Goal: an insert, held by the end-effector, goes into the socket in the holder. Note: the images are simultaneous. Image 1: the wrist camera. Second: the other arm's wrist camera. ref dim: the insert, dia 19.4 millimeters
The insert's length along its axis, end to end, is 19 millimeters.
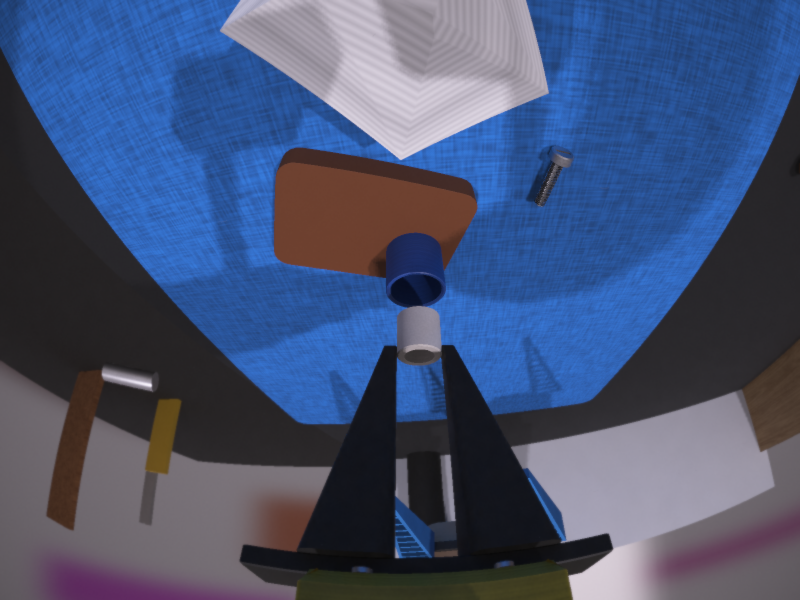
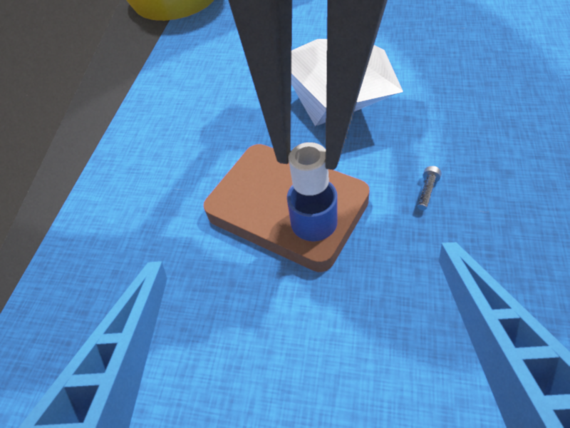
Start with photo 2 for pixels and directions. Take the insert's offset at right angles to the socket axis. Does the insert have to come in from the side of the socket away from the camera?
No
